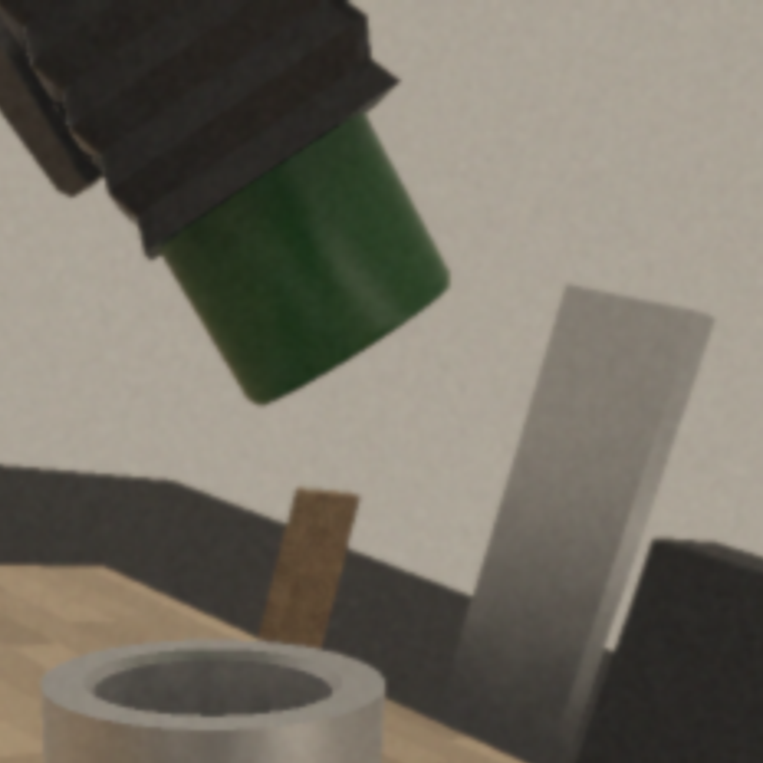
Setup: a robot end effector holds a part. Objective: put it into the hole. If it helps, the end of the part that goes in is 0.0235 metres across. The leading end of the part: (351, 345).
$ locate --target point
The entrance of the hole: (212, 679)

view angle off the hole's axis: 75 deg
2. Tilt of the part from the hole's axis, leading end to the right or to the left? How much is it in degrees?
right, 32 deg
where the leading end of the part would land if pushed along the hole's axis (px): (342, 657)
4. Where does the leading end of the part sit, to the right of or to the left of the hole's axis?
right
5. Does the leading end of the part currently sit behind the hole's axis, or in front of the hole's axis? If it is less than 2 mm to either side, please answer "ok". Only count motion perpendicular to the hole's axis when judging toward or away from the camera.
behind
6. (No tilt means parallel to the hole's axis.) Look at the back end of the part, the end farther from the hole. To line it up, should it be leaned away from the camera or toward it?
Away
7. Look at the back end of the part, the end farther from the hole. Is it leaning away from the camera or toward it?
Toward it
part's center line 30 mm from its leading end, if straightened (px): (362, 12)
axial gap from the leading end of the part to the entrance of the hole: 32.3 mm
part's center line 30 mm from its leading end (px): (193, 65)
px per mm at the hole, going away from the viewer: 2.6
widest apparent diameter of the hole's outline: 239 px
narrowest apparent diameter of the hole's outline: 62 px
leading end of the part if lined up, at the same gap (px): (212, 349)
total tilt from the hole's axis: 32 deg
